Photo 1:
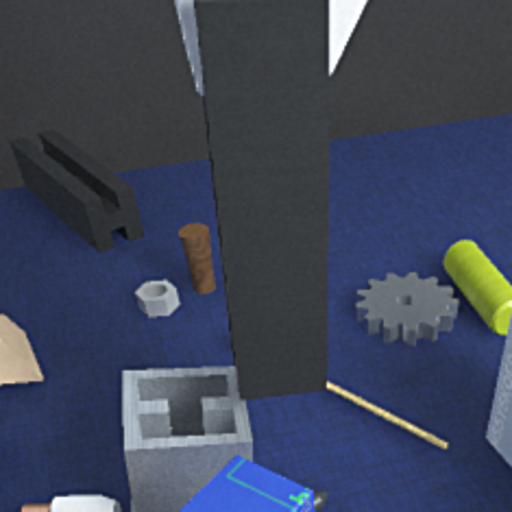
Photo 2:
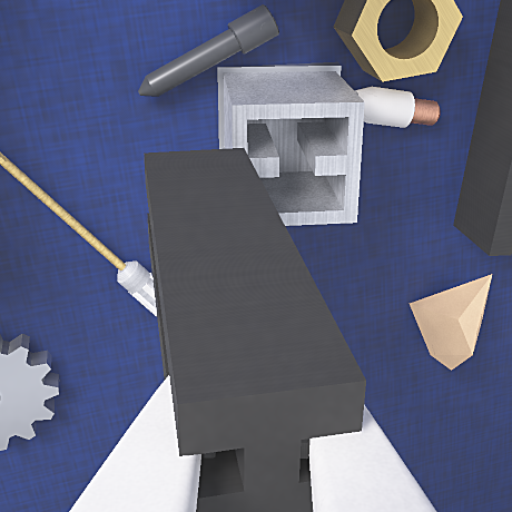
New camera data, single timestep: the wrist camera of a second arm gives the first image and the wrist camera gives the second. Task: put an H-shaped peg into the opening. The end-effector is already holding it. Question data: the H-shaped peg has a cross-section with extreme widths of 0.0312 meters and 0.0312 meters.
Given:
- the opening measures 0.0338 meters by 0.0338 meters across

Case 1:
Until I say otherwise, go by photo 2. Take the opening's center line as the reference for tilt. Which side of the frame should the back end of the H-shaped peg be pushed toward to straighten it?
Left

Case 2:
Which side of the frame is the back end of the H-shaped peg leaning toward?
Right

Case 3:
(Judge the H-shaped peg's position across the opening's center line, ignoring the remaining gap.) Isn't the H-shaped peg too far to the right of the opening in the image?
No

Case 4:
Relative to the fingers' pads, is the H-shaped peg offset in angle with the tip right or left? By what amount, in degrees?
12° left

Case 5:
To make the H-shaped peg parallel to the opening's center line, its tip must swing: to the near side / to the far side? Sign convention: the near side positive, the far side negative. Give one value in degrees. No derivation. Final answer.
-2

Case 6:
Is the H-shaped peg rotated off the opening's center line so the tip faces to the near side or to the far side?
Near side

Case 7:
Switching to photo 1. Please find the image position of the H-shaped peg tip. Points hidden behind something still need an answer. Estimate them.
[277, 369]

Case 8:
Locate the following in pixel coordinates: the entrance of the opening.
[185, 404]

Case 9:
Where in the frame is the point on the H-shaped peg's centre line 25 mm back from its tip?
[274, 310]

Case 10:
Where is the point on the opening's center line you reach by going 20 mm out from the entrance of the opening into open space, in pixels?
[182, 360]

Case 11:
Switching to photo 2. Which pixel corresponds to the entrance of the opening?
[297, 166]

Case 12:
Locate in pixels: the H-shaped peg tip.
[195, 196]

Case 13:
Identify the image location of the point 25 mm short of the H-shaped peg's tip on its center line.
[205, 230]

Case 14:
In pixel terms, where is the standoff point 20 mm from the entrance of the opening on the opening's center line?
[307, 189]

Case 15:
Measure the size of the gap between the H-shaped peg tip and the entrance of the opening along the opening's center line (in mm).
10.8

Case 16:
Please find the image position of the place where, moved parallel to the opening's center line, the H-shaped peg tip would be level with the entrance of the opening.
[195, 183]

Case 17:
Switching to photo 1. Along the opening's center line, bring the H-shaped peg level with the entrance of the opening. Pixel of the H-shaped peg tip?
[276, 391]

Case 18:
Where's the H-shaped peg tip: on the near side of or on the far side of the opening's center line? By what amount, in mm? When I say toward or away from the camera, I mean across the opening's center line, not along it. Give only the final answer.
8.5 mm to the far side

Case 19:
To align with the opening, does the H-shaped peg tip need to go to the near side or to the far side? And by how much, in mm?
8.5 mm to the near side
